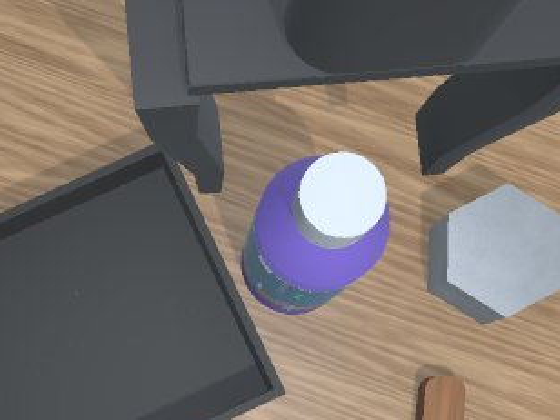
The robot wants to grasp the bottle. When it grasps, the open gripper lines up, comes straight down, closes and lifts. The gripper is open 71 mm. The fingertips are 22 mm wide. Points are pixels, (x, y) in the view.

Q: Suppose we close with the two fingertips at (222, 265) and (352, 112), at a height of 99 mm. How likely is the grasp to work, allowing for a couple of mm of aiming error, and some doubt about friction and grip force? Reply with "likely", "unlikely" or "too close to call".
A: too close to call
